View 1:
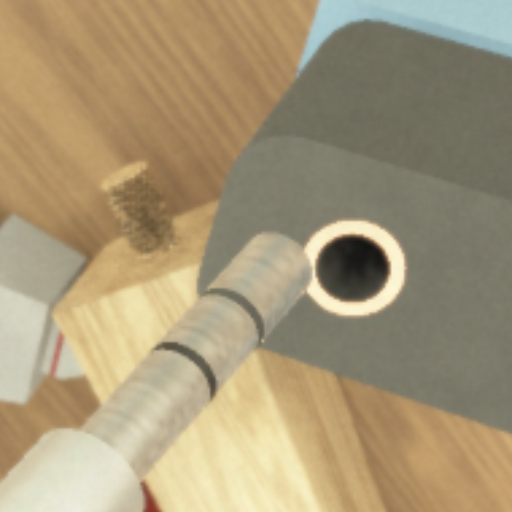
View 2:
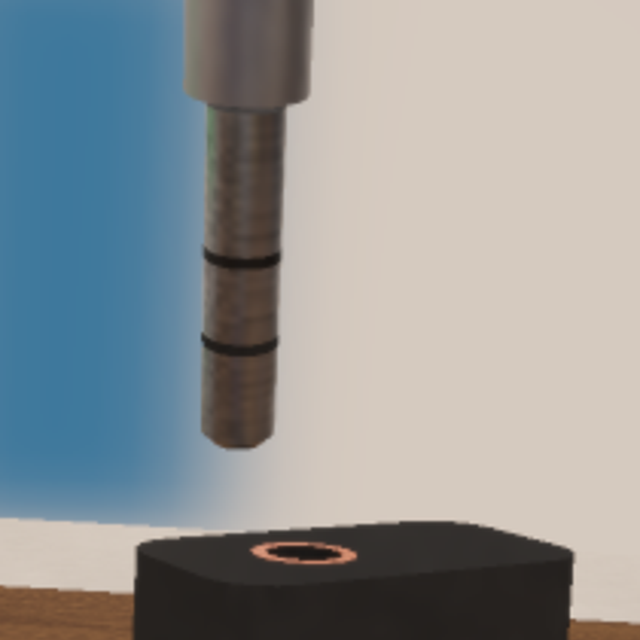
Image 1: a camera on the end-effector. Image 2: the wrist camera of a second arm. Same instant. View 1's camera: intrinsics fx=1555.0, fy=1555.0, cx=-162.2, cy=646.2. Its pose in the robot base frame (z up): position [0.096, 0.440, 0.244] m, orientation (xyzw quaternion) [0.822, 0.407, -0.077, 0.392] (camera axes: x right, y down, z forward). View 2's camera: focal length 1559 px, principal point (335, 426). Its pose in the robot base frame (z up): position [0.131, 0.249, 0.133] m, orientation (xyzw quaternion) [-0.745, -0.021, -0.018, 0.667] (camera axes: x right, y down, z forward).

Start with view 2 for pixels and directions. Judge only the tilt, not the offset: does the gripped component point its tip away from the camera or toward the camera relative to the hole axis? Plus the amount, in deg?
19.4 degrees away

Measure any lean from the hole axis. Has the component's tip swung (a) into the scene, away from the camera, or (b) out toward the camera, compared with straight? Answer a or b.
a

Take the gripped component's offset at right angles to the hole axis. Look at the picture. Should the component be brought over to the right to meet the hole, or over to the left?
right

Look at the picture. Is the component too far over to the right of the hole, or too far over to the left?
left

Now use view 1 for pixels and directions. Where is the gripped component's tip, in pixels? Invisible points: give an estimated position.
(284, 258)

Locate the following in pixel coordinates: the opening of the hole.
(352, 268)

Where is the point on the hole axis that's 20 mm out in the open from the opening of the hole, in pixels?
(298, 370)

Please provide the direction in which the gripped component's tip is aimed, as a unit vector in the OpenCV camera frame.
[0.62, -0.67, 0.41]

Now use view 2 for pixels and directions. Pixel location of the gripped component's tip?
(237, 438)

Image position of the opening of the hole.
(304, 553)

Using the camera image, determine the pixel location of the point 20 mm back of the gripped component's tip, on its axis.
(243, 215)

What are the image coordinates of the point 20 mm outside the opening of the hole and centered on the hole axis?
(316, 322)

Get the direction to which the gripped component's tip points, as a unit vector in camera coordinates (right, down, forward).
[-0.05, 0.90, 0.43]

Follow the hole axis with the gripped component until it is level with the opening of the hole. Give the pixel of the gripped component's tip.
(232, 549)

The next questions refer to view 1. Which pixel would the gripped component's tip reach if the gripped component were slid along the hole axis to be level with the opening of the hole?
(311, 214)
